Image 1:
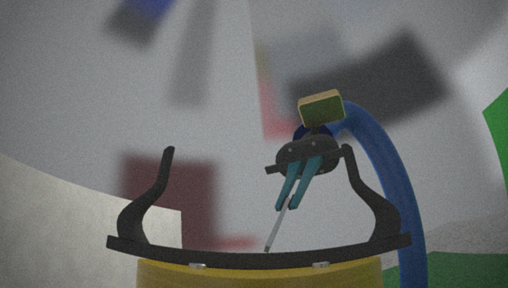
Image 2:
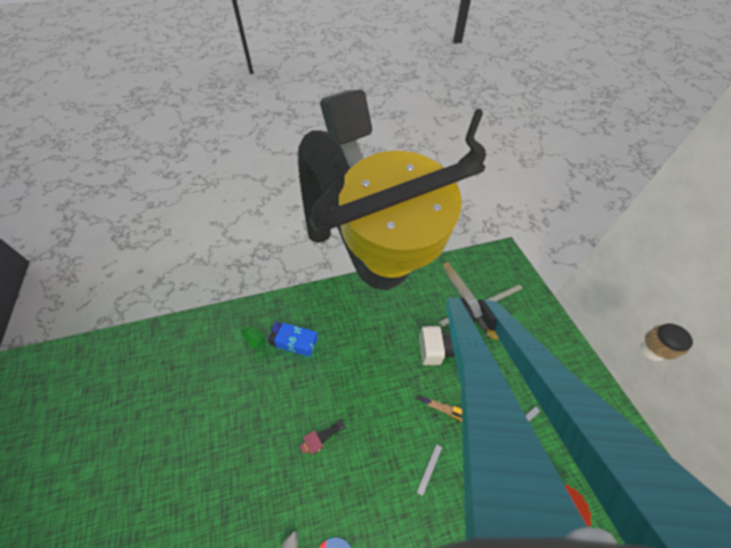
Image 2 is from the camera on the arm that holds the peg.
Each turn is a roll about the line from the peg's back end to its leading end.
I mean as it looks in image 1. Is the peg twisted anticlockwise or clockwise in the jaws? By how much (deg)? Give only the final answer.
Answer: 31° clockwise
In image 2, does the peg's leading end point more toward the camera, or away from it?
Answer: away
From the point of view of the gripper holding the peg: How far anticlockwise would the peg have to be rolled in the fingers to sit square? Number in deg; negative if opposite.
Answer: -31
